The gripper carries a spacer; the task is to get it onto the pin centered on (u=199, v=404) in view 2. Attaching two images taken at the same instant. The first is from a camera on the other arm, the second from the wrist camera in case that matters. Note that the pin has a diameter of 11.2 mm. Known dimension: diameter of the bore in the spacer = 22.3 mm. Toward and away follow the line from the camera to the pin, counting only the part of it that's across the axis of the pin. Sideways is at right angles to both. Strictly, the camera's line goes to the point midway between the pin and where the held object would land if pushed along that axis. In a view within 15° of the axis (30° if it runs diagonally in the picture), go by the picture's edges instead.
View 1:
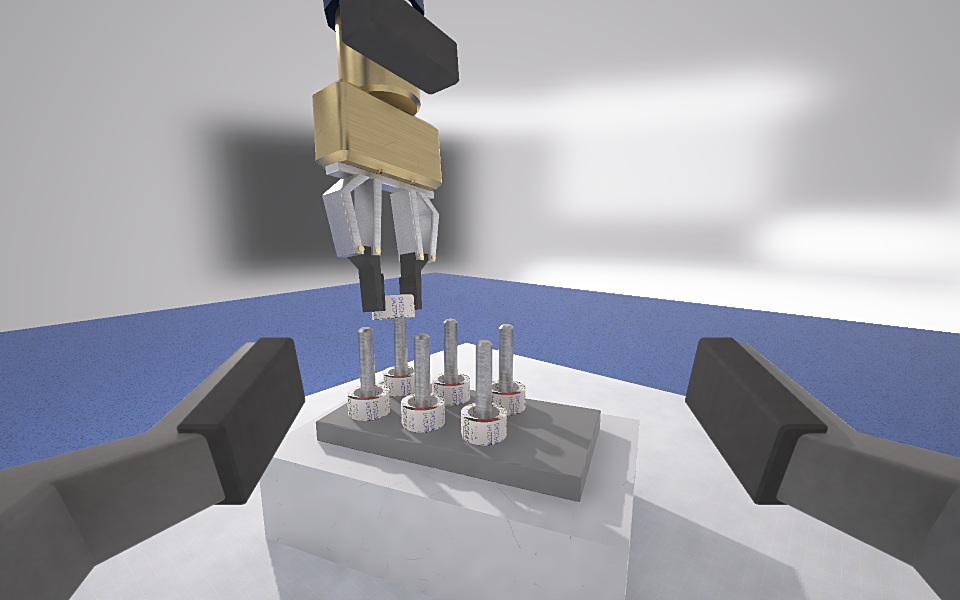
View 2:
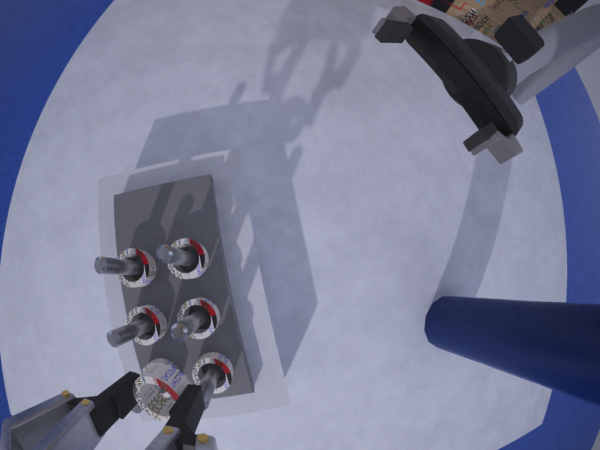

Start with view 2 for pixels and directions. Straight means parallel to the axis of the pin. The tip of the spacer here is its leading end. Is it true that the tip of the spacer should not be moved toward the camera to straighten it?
Yes
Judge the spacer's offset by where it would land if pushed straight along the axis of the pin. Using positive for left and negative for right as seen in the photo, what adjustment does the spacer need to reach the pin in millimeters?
-21 mm
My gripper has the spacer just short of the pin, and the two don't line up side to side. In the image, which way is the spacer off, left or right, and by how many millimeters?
Left, 21 mm
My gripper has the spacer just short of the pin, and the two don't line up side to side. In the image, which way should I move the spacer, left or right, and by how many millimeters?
Right, 21 mm
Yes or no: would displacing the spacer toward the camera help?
No
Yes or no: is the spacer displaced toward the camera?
Yes
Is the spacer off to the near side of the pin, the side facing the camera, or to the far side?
near
